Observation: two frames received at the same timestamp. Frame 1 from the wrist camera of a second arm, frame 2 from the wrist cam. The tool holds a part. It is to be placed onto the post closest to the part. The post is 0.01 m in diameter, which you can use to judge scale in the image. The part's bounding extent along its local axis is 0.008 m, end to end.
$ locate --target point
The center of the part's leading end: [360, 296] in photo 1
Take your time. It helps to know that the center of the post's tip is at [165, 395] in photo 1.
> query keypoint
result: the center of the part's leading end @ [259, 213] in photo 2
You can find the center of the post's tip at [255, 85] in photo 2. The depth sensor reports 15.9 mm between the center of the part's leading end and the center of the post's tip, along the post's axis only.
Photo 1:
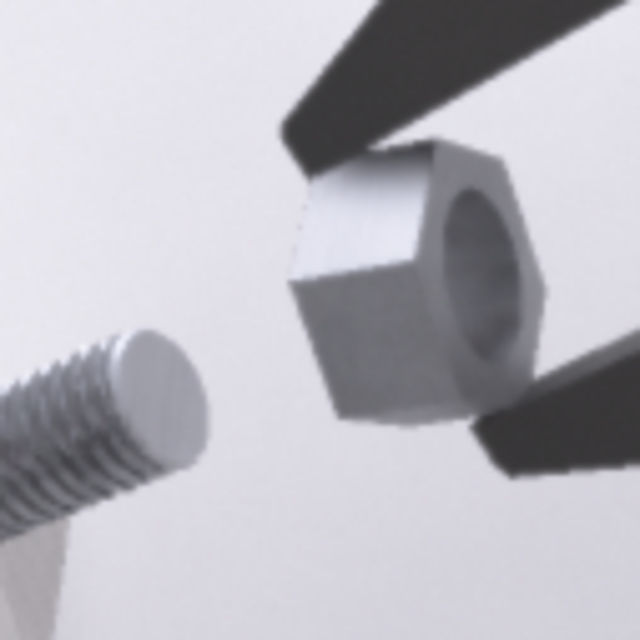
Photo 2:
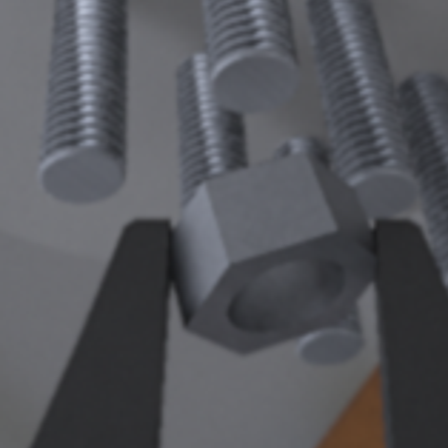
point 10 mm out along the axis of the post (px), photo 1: [290, 343]
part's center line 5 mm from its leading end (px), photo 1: [432, 284]
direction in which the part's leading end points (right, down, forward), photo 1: [-0.92, 0.17, 0.36]
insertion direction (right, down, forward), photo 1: [-0.85, 0.37, 0.37]
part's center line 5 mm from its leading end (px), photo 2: [275, 261]
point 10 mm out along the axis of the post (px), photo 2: [263, 163]
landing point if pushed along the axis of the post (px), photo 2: [245, 84]
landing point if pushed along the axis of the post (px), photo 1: [160, 381]
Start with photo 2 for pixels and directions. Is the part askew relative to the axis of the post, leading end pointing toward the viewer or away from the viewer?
toward
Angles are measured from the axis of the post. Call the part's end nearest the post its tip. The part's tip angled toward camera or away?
toward
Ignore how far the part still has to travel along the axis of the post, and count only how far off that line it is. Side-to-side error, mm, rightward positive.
-1 mm
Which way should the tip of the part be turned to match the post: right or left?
Right
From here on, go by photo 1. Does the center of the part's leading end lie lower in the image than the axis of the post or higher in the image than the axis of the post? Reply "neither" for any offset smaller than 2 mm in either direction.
neither
